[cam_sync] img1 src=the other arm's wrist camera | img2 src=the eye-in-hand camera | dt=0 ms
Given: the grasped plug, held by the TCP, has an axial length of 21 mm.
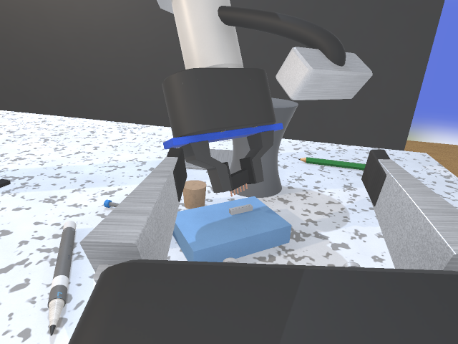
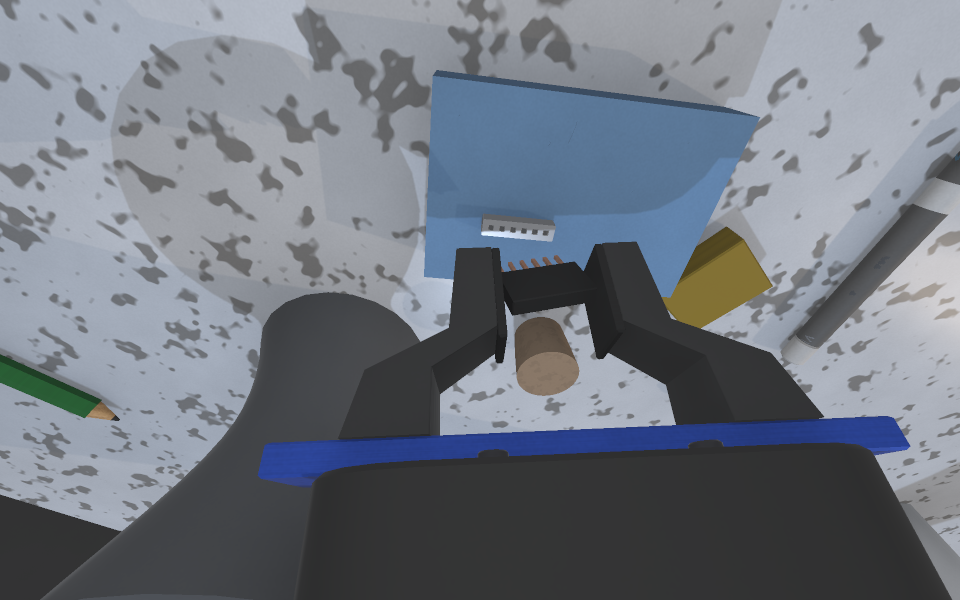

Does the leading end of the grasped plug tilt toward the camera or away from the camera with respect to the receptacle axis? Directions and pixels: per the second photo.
toward
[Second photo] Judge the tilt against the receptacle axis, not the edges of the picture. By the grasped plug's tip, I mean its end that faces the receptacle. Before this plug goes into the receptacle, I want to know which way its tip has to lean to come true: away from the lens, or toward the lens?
Away from the lens
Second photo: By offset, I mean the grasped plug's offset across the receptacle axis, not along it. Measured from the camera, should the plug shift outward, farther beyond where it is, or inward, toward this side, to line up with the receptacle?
Inward
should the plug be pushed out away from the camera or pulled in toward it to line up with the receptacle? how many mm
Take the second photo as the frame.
pulled in toward the camera, 2.9 mm
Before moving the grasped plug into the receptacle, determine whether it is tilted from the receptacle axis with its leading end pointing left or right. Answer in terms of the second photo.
left
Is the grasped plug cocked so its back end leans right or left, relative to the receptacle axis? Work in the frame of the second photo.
right
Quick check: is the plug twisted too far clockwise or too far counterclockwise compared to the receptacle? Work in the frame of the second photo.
counterclockwise
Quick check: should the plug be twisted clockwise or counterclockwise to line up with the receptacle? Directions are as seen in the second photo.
clockwise
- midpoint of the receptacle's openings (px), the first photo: (241, 207)
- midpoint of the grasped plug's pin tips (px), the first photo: (239, 192)
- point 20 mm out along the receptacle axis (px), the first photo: (242, 187)
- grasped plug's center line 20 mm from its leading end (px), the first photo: (236, 173)
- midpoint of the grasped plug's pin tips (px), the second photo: (527, 260)
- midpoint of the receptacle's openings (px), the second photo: (518, 230)
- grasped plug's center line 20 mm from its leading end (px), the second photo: (554, 300)
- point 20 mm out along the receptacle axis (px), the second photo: (527, 262)
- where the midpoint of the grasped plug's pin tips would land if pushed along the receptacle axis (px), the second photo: (520, 238)
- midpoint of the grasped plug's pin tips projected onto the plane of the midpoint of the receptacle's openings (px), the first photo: (238, 206)
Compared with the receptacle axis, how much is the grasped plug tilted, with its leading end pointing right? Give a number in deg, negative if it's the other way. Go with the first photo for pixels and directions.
10
